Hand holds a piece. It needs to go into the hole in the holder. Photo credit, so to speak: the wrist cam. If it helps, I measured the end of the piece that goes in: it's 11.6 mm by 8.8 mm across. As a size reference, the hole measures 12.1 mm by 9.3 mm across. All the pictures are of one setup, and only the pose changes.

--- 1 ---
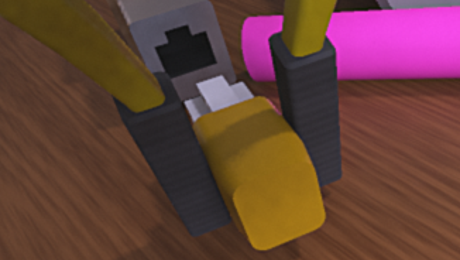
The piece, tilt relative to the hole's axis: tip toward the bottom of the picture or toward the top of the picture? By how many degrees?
0 deg
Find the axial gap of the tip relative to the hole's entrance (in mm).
28.9 mm

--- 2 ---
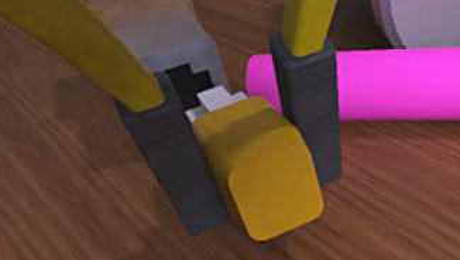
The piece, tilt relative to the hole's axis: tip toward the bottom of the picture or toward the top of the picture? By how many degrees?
Down, 4 deg
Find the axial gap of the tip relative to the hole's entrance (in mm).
14.6 mm

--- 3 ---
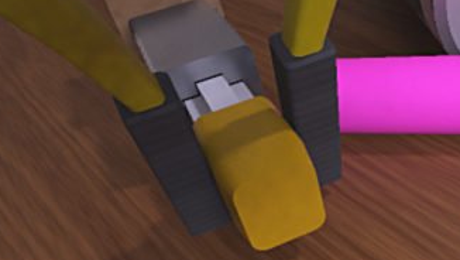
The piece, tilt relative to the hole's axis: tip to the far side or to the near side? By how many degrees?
0 deg
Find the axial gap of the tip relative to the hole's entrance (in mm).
0.2 mm

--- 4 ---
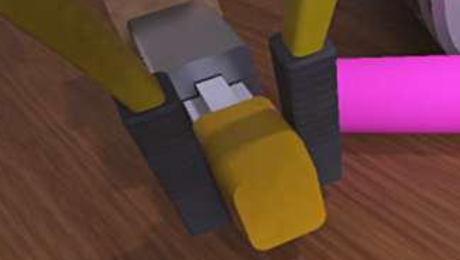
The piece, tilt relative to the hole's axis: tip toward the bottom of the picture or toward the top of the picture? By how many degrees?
0 deg
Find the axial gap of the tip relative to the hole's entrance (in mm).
0.4 mm

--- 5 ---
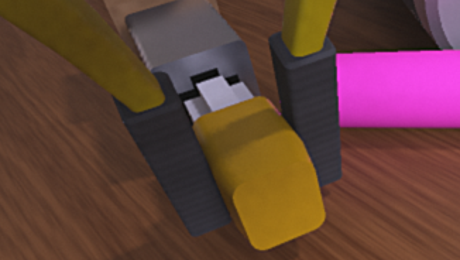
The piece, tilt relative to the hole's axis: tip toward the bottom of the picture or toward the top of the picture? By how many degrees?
0 deg
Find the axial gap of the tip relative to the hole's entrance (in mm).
2.8 mm

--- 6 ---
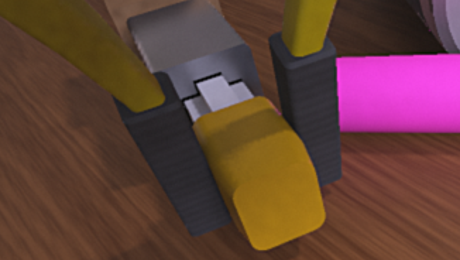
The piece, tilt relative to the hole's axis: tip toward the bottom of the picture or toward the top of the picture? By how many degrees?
0 deg
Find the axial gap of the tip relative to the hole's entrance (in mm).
0.2 mm

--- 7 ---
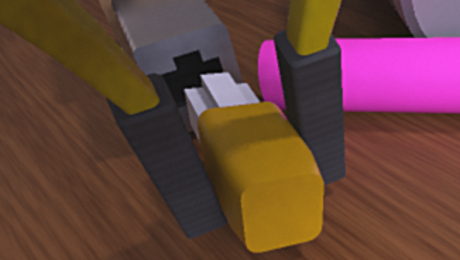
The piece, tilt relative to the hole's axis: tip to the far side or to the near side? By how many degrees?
Near side, 2 deg
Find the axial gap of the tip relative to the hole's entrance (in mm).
12.0 mm

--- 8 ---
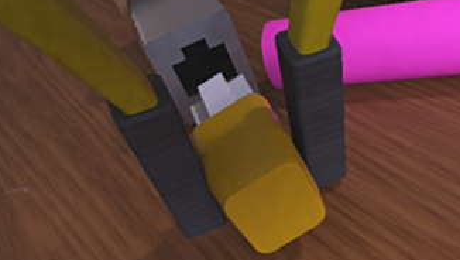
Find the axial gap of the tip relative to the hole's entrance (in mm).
17.6 mm
